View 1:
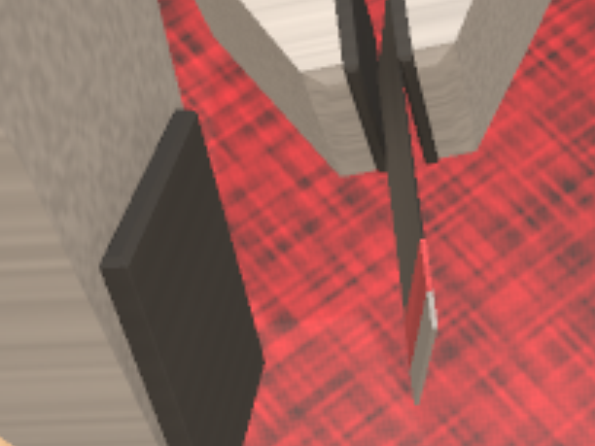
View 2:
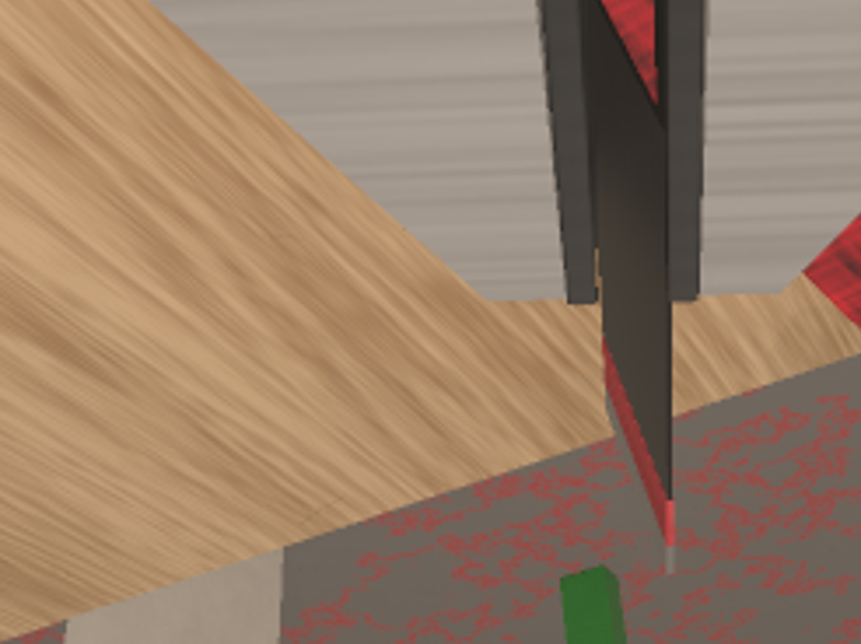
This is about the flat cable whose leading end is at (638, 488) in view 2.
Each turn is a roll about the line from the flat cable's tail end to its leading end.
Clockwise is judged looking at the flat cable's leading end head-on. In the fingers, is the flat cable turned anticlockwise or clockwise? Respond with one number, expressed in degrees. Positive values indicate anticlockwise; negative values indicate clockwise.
-16

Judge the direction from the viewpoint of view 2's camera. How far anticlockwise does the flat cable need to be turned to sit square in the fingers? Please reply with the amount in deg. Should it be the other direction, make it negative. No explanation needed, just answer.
-16

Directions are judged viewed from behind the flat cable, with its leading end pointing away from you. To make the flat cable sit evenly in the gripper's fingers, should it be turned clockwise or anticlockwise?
Clockwise
